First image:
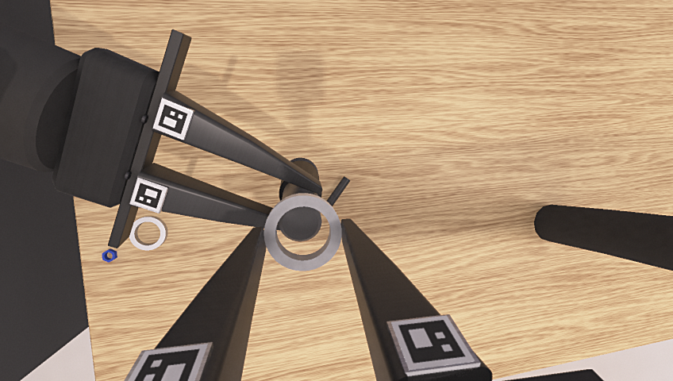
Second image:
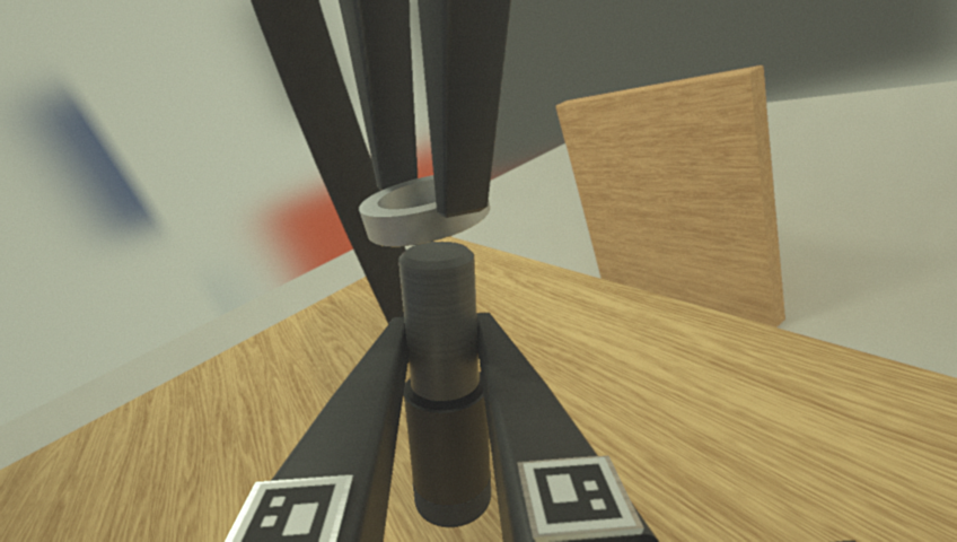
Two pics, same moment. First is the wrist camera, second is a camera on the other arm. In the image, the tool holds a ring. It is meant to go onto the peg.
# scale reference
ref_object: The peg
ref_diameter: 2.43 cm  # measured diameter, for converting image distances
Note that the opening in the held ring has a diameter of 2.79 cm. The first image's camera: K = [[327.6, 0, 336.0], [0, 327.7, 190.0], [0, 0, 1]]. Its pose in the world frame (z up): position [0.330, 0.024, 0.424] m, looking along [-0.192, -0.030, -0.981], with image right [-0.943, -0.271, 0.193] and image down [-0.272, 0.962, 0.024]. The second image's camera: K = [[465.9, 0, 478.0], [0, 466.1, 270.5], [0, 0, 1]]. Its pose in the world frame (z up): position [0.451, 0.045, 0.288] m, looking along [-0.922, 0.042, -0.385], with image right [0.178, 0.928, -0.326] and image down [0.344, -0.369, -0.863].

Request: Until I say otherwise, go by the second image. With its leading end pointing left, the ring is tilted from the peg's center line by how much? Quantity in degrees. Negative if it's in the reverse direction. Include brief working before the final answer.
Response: Leading end at [429, 220]
10 mm back along its center line: [421, 189]
If it were straight, that would be at [427, 188]
The difference has a component of 5.7 px left
At about 3.3 px/mm, that's 5.7 / 3.3 = 1.7 mm
Its tail end leans asin(1.7 / 10) = 10° that way, so its leading end points right
Answer: -10

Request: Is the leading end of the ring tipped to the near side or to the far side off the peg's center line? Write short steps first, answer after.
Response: If it were straight, the ring would be seen about 76° from end-on
It's seen about 72° from end-on
Its tail end leans 76 - 72 = 4° to the near side, so its leading end points to the far side
Answer: far side
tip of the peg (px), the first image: [300, 223]
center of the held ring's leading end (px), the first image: [303, 229]
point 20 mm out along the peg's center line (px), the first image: [300, 239]
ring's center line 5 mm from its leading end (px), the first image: [303, 231]
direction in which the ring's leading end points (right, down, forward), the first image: [-0.10, -0.13, 0.99]
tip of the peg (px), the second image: [436, 250]
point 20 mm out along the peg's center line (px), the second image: [432, 188]
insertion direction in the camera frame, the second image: [0.03, 0.93, 0.35]
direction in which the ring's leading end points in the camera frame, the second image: [0.20, 0.88, 0.43]
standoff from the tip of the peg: 9.8 mm
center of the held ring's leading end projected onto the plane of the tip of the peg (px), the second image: [431, 249]
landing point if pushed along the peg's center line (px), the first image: [303, 221]
